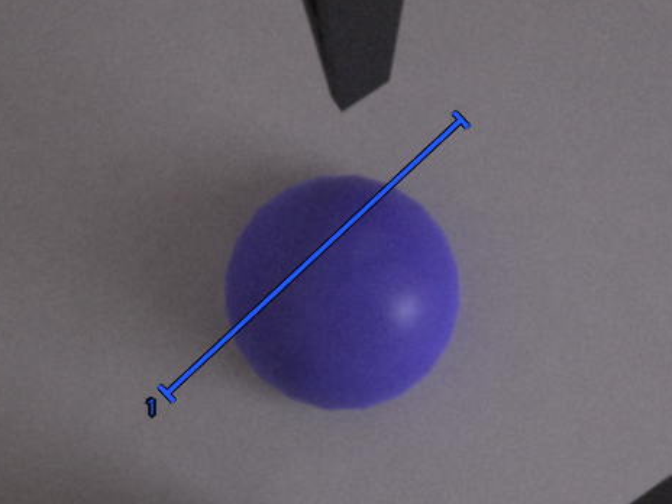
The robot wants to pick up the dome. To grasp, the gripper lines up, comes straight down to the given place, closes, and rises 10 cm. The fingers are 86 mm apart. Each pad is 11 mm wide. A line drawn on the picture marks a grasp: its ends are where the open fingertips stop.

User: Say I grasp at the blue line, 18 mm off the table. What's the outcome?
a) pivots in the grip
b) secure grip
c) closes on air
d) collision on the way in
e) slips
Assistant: e
